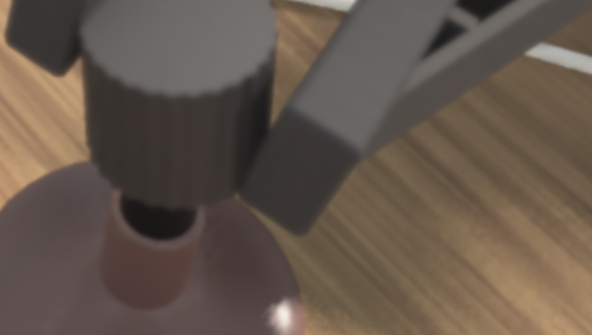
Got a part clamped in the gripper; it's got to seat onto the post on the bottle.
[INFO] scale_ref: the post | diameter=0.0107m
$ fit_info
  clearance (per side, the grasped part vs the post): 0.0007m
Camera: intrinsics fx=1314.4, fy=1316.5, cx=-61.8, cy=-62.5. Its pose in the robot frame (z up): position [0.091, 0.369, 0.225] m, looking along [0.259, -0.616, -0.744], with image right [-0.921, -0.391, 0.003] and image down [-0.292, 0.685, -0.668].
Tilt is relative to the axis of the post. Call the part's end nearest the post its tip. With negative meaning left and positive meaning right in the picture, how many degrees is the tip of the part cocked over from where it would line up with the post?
8°

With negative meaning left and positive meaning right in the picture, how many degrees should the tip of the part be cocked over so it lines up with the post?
-8°

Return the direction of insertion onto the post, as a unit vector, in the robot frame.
[0.00, 0.00, -1.00]

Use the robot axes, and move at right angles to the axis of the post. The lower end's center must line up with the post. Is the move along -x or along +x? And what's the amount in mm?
+x, 0.4 mm
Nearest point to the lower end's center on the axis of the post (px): (182, 108)

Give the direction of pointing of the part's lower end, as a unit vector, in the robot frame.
[-0.15, 0.07, -0.99]
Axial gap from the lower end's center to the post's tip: 19.1 mm
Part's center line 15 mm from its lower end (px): (177, 31)
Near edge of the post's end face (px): (148, 246)
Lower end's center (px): (176, 136)
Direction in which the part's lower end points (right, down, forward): [0.11, 0.75, 0.65]

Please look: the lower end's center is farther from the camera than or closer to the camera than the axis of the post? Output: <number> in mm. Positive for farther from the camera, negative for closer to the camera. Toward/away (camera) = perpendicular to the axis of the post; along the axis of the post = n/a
-3.5

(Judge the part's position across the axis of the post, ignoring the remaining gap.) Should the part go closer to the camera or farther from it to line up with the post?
Farther
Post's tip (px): (158, 206)

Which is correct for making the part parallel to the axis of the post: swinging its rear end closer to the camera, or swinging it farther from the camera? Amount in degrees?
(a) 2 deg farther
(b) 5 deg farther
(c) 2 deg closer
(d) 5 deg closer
d

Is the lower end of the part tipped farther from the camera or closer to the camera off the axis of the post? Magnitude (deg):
Closer, 5 deg
